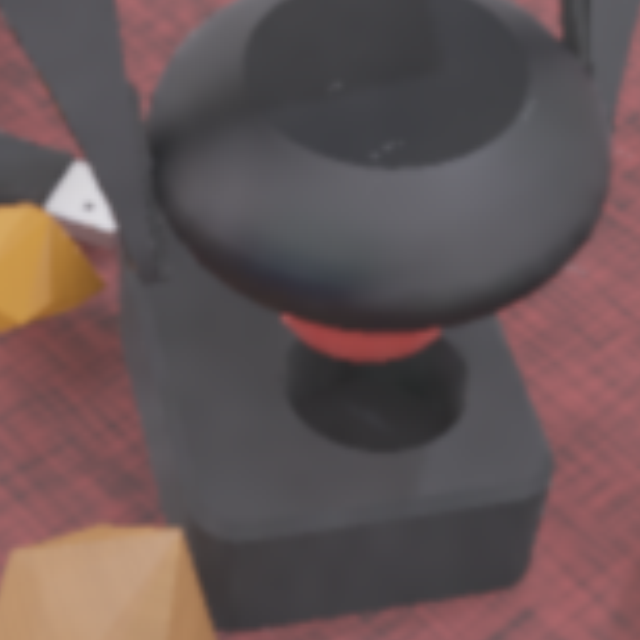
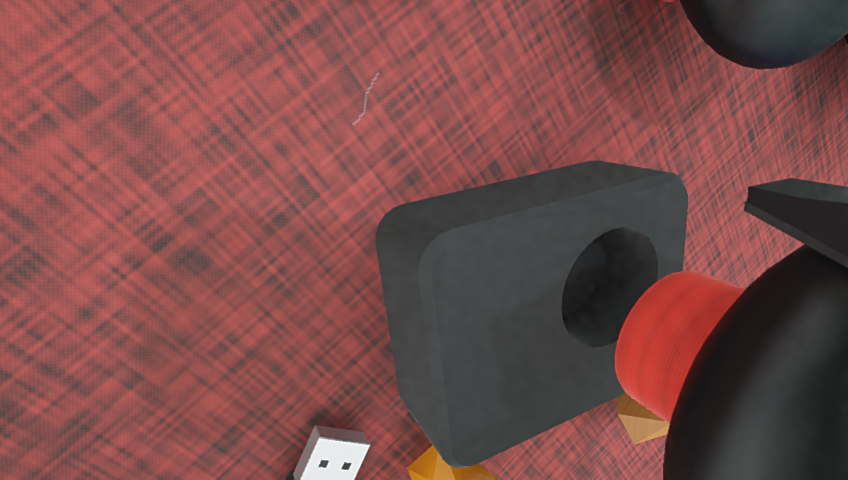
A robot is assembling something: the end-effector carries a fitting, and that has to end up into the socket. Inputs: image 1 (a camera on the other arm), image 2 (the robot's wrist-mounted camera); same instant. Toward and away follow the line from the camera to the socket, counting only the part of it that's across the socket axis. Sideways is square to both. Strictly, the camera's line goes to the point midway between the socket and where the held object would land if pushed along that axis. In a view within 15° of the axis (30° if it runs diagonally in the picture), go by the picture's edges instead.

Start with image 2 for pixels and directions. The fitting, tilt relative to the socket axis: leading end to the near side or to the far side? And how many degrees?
near side, 2°
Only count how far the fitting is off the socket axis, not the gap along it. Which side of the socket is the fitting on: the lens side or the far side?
the lens side
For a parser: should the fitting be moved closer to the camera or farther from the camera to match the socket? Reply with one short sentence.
It should be moved farther from the camera.
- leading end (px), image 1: [364, 291]
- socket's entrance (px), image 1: [376, 379]
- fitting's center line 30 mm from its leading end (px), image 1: [380, 121]
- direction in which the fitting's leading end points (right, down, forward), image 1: [-0.04, 0.58, 0.81]
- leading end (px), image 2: [663, 334]
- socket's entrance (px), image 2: [612, 289]
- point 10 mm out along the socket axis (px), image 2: [652, 307]
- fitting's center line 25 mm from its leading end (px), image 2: [826, 419]
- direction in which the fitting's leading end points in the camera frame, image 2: [-0.45, -0.29, 0.85]
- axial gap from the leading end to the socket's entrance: 14.9 mm
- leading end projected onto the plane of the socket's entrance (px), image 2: [601, 302]
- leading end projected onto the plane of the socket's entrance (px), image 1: [355, 367]
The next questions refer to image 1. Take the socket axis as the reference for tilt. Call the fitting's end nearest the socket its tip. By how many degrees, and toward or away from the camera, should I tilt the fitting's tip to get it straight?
2 degrees, toward the camera.
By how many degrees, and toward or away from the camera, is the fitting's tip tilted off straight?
2 degrees, away from the camera.
